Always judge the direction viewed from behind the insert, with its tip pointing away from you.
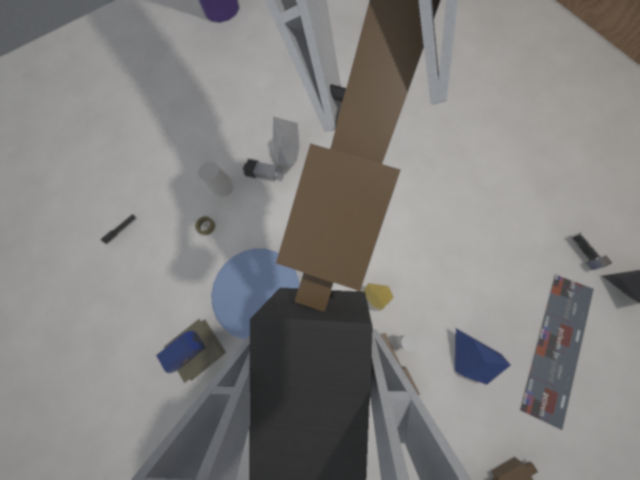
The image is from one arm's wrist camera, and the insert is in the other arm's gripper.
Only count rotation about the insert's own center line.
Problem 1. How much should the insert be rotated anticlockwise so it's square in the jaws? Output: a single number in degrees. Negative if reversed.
-20.0
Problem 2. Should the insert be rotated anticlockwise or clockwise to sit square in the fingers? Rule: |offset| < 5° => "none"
clockwise
